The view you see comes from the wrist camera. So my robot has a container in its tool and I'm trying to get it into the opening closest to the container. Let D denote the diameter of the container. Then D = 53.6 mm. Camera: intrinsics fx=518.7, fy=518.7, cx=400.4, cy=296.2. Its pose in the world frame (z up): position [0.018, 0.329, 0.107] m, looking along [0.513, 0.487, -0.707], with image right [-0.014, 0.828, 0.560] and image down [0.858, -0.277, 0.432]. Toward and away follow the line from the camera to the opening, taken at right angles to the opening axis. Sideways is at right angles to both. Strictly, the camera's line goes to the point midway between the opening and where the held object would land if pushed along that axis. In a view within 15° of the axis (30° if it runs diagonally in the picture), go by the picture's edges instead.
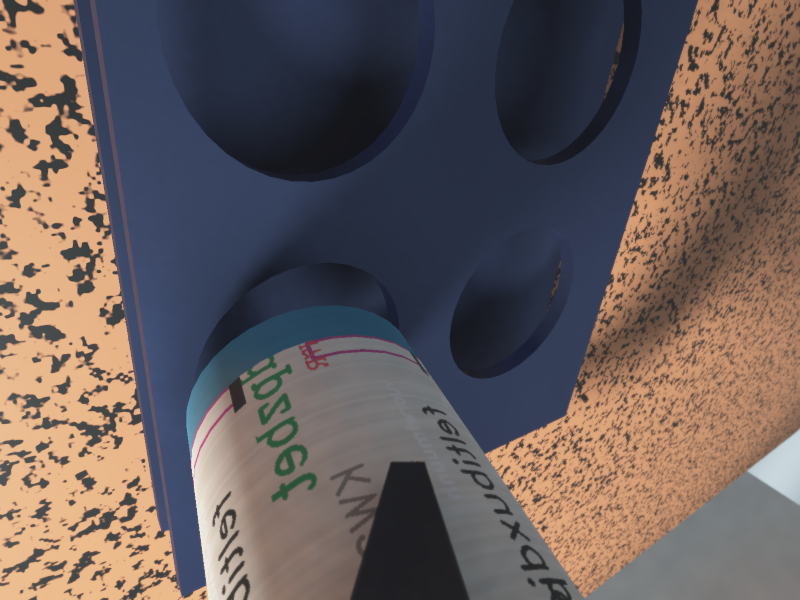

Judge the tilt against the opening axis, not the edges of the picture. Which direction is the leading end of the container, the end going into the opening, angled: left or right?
right
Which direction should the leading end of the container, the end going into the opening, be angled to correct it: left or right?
left
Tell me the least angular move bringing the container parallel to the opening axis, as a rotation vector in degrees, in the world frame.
[-10, -4, 0]
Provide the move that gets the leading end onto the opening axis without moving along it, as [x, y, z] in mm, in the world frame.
[0.5, 5.6, 0.0]
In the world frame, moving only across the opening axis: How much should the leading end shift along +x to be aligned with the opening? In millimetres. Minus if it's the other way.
0.5
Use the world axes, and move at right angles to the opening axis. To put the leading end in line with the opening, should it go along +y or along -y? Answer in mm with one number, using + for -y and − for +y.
-5.6
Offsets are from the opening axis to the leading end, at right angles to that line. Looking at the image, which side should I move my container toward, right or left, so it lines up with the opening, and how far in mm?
Right, 4.9 mm
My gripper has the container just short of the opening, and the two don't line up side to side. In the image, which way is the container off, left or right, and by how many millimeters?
Left, 4.9 mm
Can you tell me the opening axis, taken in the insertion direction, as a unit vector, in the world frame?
[0.00, 0.00, -1.00]
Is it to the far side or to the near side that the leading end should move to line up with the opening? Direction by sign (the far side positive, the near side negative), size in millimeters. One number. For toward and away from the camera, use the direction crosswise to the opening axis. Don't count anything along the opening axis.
2.8
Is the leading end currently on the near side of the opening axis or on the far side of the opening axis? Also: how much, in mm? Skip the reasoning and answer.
2.8 mm to the near side
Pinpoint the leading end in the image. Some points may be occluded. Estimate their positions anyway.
(307, 395)
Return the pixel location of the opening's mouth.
(308, 364)
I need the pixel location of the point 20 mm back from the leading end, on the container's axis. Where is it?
(332, 460)
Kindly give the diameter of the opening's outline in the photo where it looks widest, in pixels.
227
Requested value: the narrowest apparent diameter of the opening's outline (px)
164
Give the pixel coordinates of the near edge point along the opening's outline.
(251, 290)
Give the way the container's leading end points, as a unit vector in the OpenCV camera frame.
[-0.40, -0.53, 0.75]
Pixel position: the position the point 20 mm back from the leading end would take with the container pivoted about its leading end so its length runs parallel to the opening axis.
(348, 449)
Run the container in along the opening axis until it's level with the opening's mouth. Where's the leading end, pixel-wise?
(287, 370)
